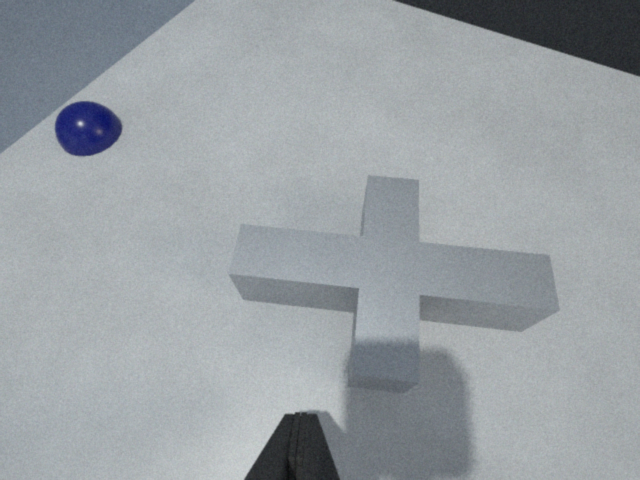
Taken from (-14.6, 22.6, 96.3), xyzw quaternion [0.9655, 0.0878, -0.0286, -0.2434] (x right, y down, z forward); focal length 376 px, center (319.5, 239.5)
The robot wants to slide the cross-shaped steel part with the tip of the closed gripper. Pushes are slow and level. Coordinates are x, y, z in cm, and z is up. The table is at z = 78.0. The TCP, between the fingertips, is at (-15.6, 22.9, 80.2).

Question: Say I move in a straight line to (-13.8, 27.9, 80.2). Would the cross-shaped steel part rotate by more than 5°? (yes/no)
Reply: yes

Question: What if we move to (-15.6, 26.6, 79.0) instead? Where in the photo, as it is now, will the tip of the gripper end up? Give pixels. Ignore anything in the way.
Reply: (319, 341)

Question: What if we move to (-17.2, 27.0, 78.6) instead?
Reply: (287, 327)

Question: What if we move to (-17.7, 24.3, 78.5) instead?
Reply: (265, 385)

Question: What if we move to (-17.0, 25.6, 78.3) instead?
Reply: (287, 360)

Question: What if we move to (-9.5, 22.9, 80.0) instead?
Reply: (461, 463)

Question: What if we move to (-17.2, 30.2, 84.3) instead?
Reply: (295, 206)
